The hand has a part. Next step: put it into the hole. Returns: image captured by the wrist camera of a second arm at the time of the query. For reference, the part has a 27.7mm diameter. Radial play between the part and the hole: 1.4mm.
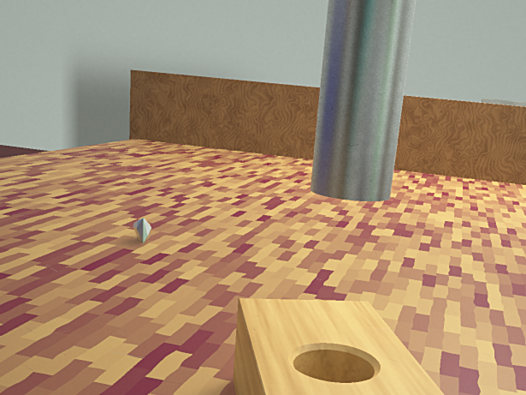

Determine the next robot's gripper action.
Shift the part 1 mm to the right. Then slide it straight in.
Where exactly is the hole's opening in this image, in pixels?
x=334, y=361
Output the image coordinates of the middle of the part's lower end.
x=350, y=193
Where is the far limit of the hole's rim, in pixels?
x=336, y=345
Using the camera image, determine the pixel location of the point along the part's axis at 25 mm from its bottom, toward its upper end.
x=358, y=119
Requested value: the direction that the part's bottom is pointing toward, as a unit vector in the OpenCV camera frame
[-0.09, 0.96, 0.27]
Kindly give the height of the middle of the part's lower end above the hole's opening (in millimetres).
63 mm
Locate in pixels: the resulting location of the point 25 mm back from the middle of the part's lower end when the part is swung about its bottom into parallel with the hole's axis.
x=358, y=119
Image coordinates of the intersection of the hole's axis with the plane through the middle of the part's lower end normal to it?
x=353, y=193
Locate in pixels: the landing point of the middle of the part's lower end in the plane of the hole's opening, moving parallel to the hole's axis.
x=331, y=361
